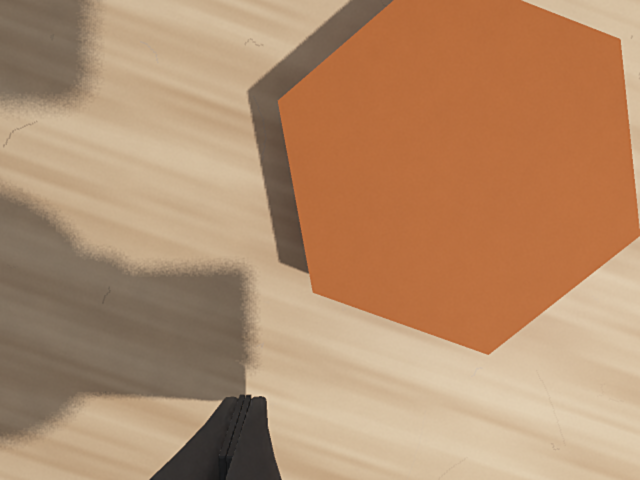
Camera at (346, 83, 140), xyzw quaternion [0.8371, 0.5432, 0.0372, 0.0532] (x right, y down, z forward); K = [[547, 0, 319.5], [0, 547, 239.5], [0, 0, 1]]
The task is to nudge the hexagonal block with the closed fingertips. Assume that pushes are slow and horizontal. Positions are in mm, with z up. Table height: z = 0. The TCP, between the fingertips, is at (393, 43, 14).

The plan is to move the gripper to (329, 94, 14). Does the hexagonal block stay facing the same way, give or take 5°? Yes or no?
No
